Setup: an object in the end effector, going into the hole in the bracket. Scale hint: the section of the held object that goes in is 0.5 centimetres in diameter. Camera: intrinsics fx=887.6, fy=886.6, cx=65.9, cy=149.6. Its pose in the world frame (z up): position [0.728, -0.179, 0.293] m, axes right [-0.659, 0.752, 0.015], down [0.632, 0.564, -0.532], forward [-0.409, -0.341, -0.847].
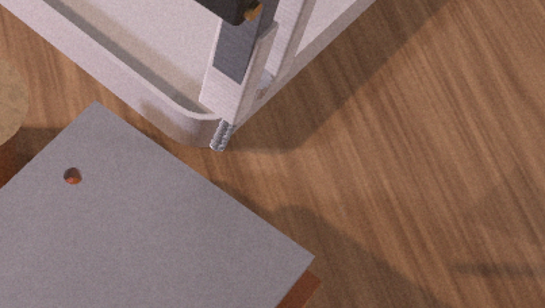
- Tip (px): (217,146)
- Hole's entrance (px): (73,175)
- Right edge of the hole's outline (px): (82,177)
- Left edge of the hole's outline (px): (63,174)
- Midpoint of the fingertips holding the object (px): (244,84)
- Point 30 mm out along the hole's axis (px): (75,122)
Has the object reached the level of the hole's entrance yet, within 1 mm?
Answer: No
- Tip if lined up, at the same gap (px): (73,163)
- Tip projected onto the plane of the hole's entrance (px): (213,158)
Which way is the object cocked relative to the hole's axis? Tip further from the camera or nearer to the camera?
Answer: Nearer
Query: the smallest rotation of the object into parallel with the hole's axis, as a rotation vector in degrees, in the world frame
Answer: [2, 13, 0]
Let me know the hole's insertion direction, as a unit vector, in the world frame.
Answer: [0.00, 0.00, -1.00]
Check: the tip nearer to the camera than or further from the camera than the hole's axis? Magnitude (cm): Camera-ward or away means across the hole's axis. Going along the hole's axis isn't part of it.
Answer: 1.5 cm further
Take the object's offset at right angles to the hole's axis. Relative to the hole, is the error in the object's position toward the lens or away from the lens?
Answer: Away from the lens
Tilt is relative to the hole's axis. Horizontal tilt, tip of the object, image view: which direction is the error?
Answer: Left
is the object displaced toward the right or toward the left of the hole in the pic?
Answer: toward the right
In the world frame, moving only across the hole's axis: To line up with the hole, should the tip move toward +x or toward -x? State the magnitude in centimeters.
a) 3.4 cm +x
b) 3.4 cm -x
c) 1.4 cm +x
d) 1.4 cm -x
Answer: a
